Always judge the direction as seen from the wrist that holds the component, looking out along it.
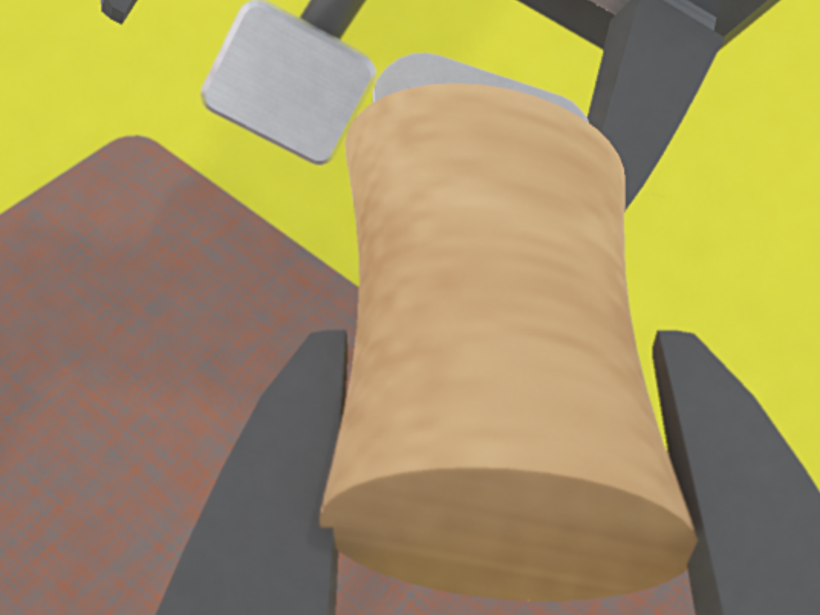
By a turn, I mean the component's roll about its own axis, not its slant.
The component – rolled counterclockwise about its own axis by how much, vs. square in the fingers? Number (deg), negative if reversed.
-22
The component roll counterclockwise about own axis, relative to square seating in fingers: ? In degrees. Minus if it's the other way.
-22
